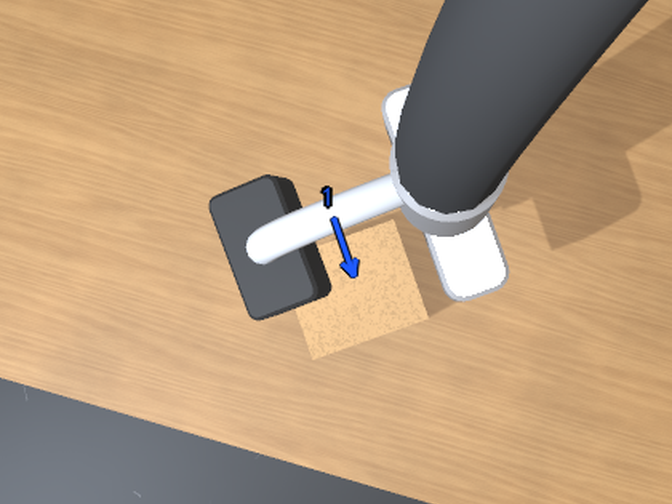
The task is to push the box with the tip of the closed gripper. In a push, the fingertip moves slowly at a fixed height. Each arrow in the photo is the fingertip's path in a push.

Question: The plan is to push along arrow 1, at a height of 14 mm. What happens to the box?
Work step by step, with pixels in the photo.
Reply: The push goes from (334, 219) to (353, 274).
In the photo, it goes mostly down.
The center of mass is at (357, 290).
The push's line passes through the center of mass.
Pushing down, through the center of mass, slides it with almost no turn.
Answer: It slides along with almost no turn.
